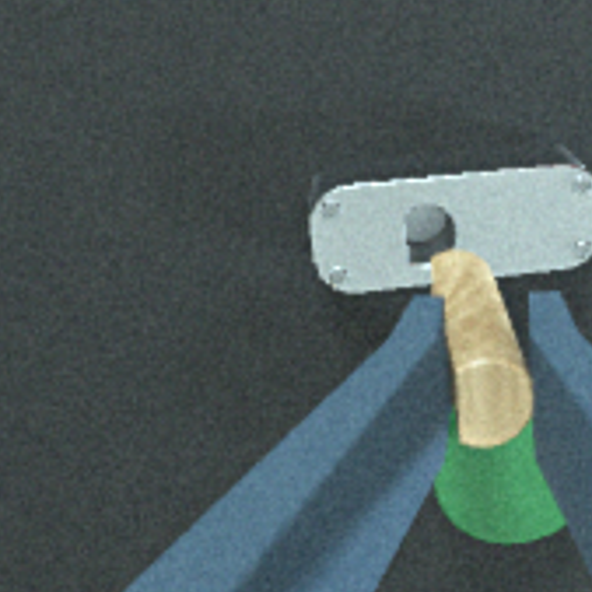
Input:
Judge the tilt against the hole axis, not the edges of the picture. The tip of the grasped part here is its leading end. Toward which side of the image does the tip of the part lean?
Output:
Right

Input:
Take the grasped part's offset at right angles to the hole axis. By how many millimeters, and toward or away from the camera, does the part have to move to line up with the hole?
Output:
13 mm away from the camera.
